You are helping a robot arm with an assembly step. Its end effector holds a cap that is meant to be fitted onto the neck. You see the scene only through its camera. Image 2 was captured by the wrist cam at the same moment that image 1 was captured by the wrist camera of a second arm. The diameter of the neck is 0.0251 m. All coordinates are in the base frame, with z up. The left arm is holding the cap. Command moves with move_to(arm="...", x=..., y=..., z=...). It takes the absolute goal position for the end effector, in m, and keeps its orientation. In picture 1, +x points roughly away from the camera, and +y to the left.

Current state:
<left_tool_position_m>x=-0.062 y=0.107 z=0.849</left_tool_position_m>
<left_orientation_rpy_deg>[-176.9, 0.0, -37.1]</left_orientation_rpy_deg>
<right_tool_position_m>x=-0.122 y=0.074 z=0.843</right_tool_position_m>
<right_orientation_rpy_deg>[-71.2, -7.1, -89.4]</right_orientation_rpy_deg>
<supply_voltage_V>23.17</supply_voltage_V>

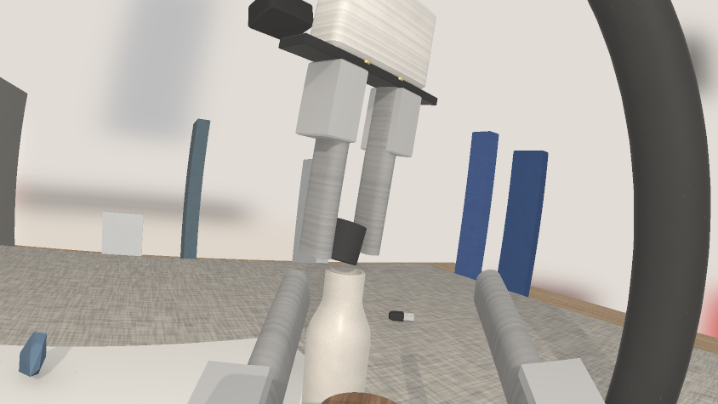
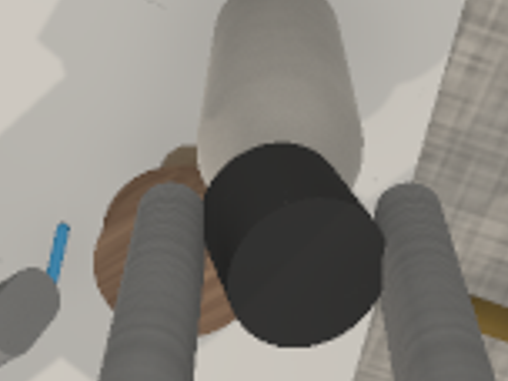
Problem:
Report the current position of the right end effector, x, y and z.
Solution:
x=-0.122 y=0.074 z=0.843
